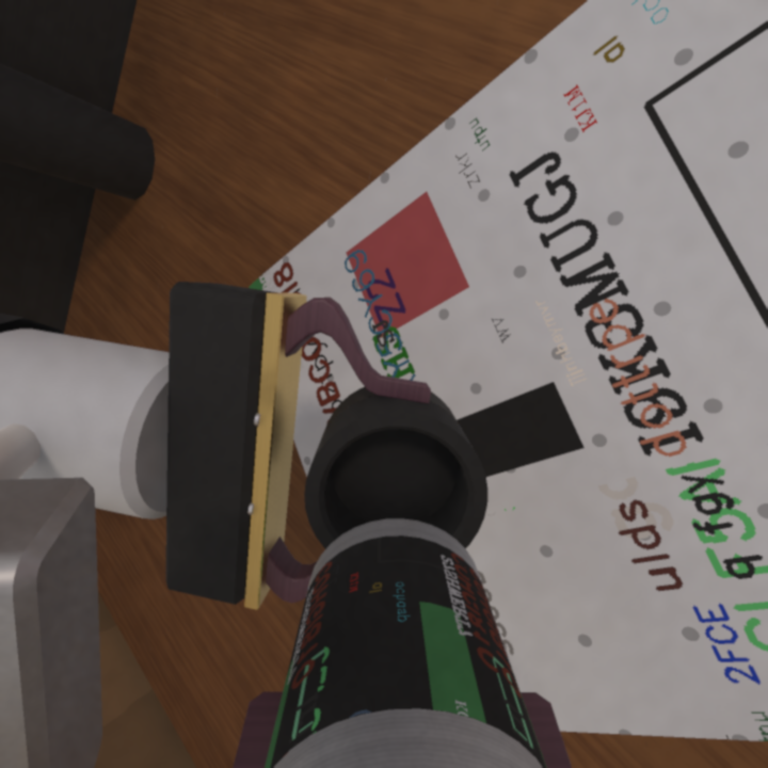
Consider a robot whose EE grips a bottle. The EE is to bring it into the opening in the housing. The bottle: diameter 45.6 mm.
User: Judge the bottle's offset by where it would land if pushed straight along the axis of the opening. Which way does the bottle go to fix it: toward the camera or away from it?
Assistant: Toward the camera, 12.1 mm.
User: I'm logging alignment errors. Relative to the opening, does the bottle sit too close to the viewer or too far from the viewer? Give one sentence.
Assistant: It sits too far from the viewer.
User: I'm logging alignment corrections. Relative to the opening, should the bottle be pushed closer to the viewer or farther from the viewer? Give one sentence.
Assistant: It should be pushed closer to the viewer.
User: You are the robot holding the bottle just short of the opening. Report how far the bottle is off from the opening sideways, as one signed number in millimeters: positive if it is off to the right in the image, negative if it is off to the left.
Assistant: -2.1 mm
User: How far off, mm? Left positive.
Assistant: 2.1 mm
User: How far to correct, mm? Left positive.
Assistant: -2.1 mm
